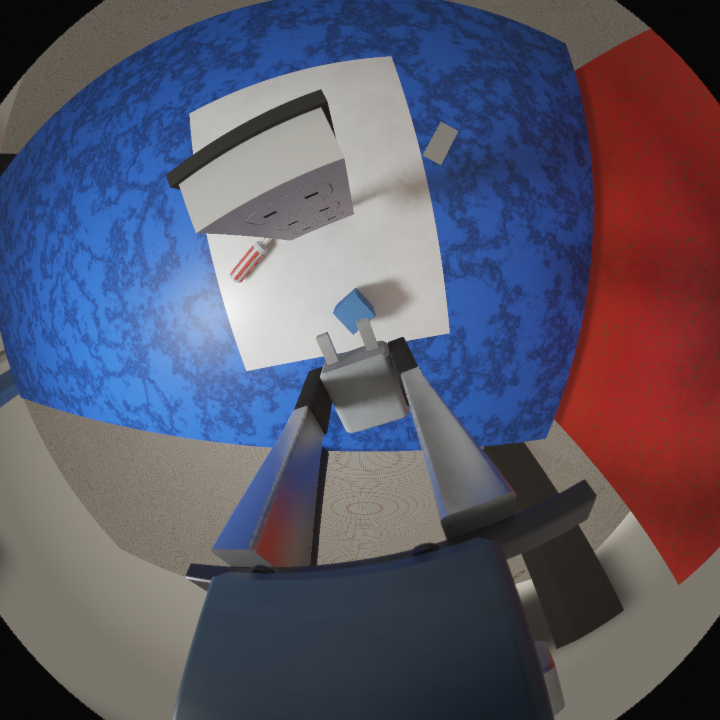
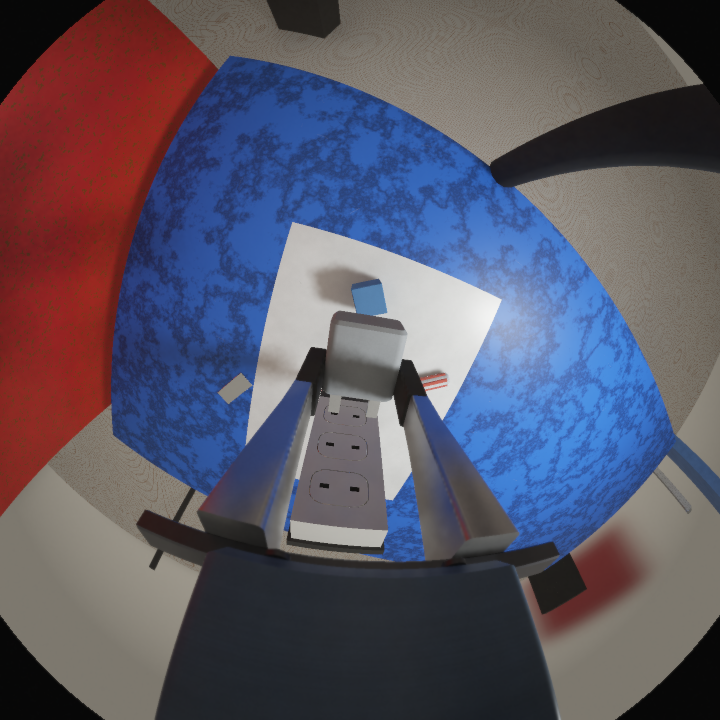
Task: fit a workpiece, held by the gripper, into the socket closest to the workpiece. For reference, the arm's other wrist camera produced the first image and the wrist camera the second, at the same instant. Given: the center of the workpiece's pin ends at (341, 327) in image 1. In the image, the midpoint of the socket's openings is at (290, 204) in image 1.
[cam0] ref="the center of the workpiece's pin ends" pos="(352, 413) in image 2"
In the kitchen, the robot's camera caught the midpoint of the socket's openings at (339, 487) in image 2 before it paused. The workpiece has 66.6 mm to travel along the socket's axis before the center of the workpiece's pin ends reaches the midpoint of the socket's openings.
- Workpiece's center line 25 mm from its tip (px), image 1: (358, 369)
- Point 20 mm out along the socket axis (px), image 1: (305, 241)
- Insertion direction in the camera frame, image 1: [-0.36, -0.86, -0.36]
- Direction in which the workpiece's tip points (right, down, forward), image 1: [-0.35, -0.87, -0.36]
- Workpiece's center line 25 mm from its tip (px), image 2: (359, 375)
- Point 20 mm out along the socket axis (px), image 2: (342, 469)
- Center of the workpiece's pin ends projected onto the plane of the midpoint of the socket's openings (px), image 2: (339, 487)
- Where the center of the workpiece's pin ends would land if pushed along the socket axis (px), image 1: (290, 204)
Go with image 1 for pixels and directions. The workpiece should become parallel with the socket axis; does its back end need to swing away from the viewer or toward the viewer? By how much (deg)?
0°
